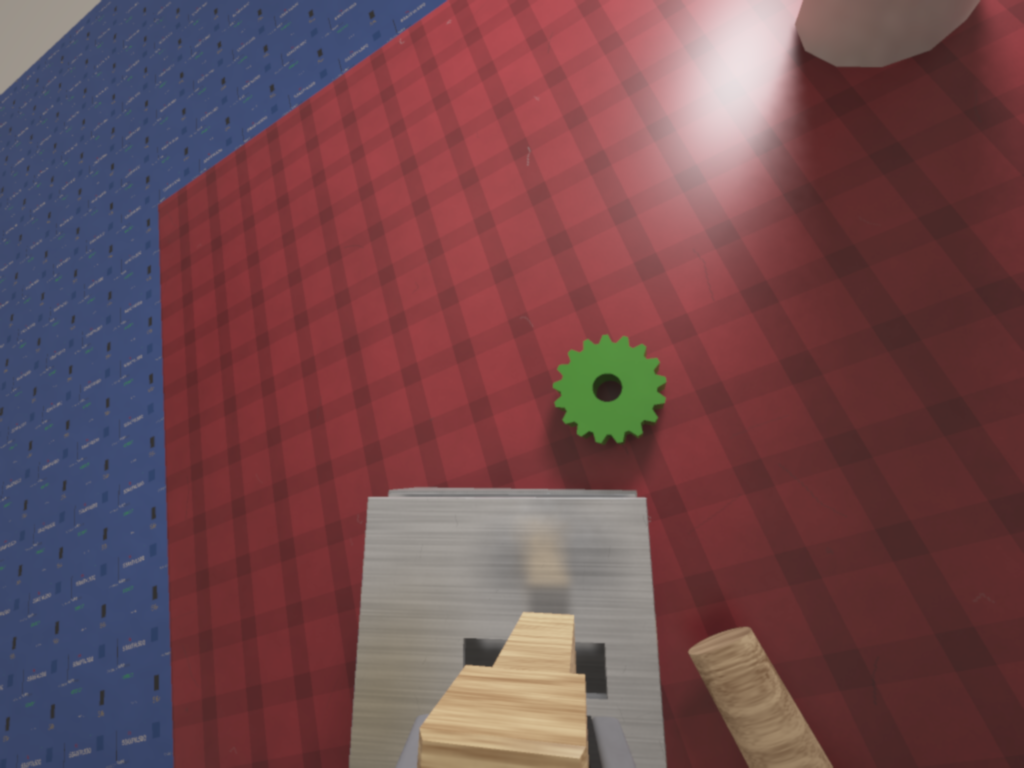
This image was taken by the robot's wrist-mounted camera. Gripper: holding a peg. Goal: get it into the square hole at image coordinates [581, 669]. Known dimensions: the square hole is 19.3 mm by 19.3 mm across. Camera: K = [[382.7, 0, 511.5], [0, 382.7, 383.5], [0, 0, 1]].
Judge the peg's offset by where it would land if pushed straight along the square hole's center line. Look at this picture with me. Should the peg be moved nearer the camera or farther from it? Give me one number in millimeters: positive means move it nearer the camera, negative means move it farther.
-17 mm
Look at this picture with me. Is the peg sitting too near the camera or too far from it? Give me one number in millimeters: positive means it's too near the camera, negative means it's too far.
+17 mm
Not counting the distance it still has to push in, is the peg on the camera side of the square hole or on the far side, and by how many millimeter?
On the camera side, 17 mm.
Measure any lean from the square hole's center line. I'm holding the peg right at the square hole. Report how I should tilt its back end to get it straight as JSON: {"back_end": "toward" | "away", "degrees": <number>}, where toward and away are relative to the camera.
{"back_end": "away", "degrees": 5.8}
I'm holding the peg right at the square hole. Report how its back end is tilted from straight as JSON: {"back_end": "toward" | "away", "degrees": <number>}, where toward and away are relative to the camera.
{"back_end": "toward", "degrees": 5.8}
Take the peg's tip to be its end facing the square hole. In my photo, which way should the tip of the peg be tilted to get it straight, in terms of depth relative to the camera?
Toward the camera
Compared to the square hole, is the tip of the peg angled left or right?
Right.
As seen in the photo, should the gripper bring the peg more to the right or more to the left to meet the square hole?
It should bring it more to the right.
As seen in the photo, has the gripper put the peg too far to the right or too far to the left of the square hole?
It has put it too far to the left.
